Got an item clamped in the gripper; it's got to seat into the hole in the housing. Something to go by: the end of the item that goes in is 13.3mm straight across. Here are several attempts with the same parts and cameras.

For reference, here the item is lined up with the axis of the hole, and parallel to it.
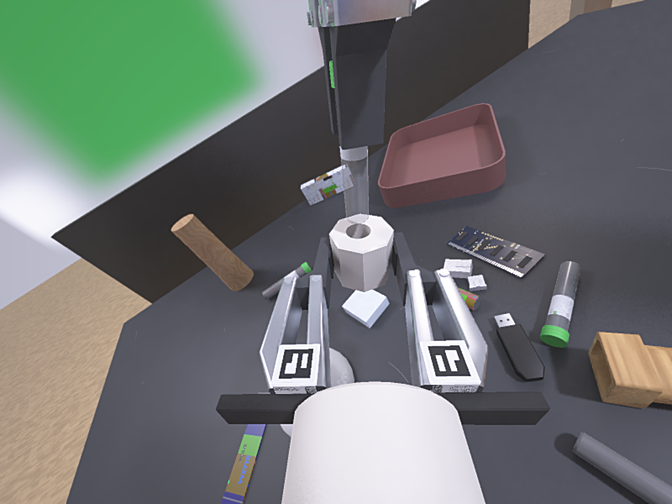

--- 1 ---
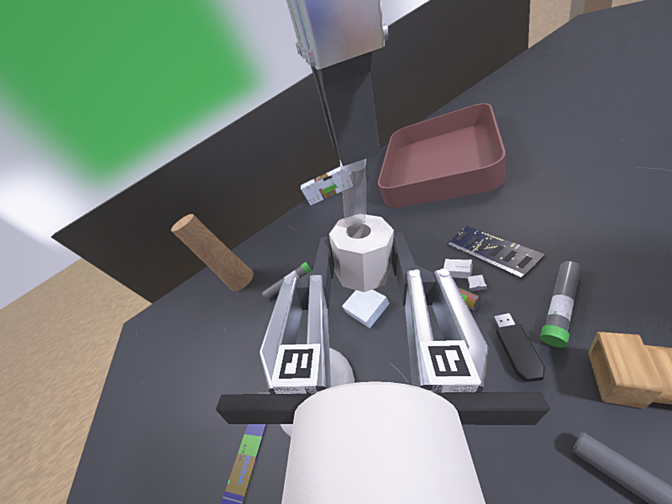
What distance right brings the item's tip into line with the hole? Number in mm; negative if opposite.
2

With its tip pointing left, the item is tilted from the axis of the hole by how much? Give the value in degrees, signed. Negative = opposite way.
1

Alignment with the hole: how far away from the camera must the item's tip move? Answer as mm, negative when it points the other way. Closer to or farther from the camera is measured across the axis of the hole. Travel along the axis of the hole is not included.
-7
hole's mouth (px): [358, 230]
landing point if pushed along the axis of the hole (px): [355, 223]
